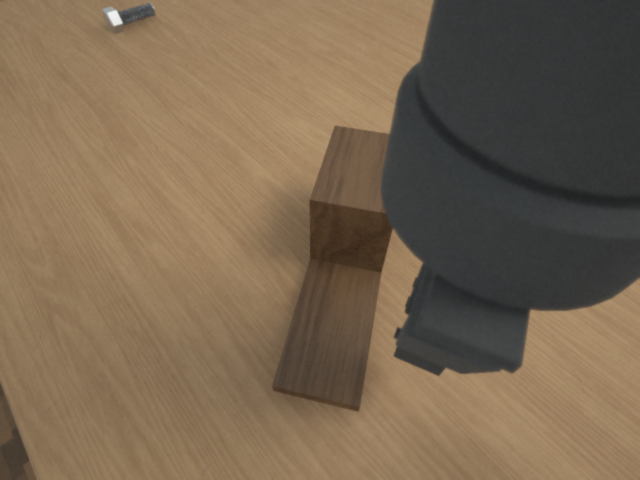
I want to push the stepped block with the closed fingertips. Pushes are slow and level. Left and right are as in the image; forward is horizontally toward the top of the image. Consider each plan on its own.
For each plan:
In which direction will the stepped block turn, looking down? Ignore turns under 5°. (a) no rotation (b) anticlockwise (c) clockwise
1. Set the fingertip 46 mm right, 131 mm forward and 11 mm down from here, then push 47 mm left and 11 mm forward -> b
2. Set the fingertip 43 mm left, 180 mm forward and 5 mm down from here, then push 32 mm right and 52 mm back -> c
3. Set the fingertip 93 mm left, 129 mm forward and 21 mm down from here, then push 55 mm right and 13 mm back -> c
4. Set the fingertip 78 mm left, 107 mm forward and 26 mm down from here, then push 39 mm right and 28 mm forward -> c
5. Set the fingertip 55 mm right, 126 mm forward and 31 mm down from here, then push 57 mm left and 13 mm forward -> b
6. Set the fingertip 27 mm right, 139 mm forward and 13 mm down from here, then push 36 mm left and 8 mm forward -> b
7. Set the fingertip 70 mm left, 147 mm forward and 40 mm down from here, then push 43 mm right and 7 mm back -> c
